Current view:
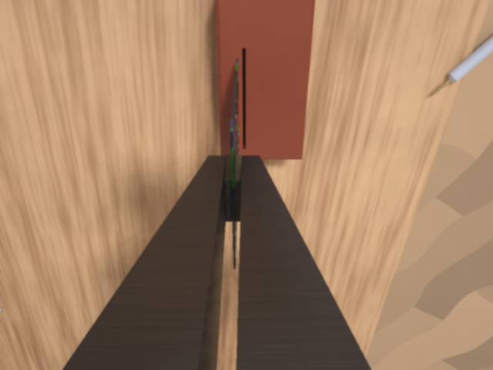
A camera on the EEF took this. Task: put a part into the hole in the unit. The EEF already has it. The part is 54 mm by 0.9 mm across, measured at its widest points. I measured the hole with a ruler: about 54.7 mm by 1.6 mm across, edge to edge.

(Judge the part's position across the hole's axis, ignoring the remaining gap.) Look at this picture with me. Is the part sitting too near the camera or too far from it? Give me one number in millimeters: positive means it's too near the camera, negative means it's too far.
-2.7 mm
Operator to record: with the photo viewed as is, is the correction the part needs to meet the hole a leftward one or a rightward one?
Rightward
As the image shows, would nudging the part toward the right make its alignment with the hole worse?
No
